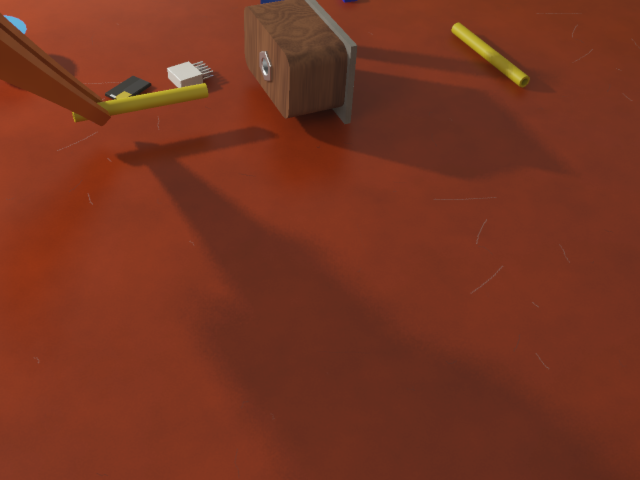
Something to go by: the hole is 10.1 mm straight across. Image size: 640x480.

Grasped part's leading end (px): (206,90)
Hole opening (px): (264,66)
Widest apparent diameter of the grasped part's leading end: 15 px
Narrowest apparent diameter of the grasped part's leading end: 3 px
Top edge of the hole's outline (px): (263,58)
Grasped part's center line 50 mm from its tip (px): (126,105)
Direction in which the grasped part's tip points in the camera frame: [0.92, -0.24, 0.32]
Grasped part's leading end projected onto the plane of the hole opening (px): (264,78)

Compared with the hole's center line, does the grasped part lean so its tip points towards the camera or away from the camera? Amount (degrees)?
Towards, 1 deg

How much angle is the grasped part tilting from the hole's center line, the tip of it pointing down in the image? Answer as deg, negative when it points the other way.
1

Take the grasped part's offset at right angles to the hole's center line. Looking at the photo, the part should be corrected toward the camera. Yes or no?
Yes

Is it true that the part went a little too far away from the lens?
Yes
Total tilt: 1 deg
